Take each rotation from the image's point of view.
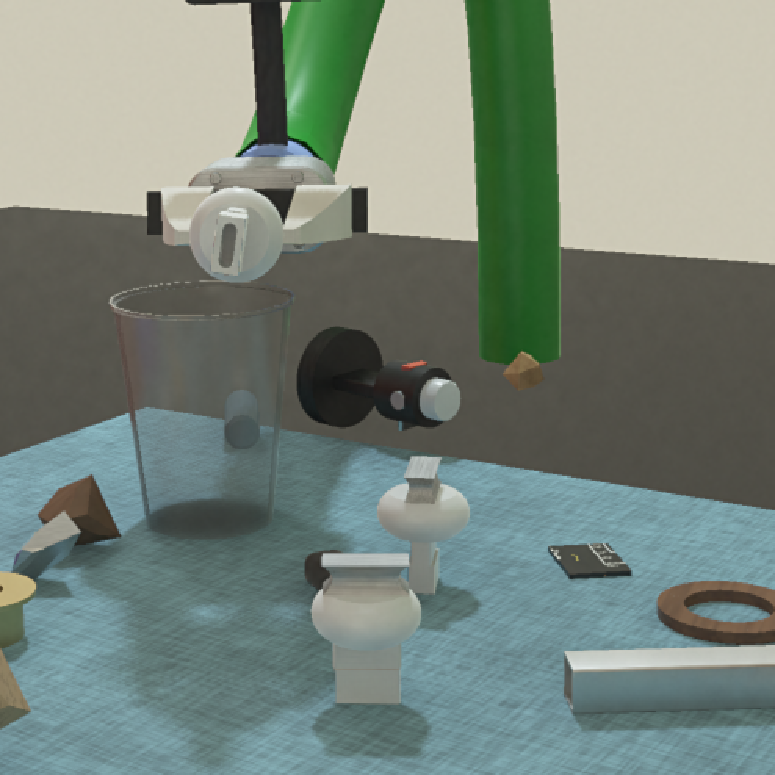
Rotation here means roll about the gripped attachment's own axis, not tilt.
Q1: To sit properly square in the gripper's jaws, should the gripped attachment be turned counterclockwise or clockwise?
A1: Counterclockwise

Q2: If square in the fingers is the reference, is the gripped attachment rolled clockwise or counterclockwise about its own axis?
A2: Clockwise
